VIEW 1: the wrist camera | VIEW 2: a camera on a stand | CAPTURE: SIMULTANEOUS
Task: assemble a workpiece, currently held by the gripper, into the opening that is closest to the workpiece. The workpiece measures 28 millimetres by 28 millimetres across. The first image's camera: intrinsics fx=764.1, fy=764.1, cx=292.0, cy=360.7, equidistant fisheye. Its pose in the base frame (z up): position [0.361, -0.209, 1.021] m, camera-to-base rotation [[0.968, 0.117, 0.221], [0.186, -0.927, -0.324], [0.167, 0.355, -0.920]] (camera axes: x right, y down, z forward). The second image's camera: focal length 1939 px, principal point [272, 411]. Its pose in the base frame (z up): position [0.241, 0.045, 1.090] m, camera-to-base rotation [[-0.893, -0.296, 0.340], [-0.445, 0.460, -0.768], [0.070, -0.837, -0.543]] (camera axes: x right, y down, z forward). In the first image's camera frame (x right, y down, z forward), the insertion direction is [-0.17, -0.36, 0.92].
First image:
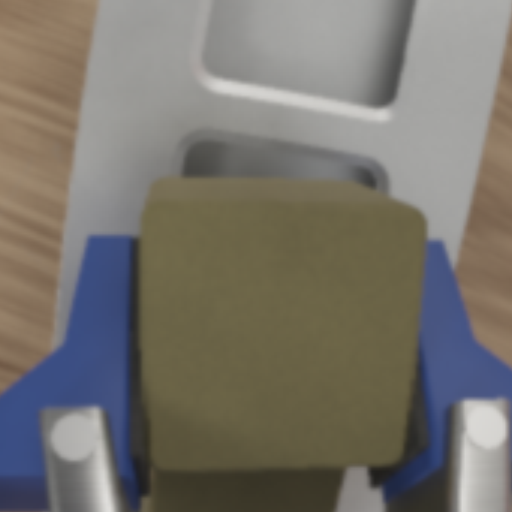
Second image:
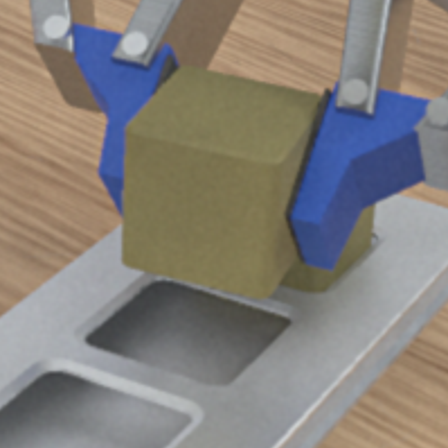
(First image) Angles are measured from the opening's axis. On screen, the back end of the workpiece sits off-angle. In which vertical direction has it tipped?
Up
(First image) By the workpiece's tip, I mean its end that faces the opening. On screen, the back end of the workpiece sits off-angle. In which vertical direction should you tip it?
Down
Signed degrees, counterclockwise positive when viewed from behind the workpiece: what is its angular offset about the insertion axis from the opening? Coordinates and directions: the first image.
+8
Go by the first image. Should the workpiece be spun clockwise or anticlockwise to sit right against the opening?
clockwise
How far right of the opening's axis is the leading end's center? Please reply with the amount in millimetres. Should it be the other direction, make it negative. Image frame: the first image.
-4.4
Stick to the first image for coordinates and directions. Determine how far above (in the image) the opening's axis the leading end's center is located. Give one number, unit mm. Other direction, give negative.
-0.5
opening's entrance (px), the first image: [269, 250]
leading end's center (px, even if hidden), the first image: [254, 283]
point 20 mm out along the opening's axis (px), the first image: [291, 284]
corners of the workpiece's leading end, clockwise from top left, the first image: [154, 182], [358, 185], [346, 376], [155, 379]
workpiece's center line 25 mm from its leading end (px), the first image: [280, 337]
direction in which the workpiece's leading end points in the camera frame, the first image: [-0.15, -0.32, 0.94]
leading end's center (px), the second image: [218, 248]
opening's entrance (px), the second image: [190, 325]
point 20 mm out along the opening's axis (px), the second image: [195, 228]
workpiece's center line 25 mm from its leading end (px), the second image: [226, 123]
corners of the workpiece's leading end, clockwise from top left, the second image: [175, 199], [310, 230], [264, 301], [122, 266]
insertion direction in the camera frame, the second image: [-0.07, 0.84, 0.54]
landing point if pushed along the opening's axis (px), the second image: [213, 328]
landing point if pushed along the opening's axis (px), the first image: [241, 254]
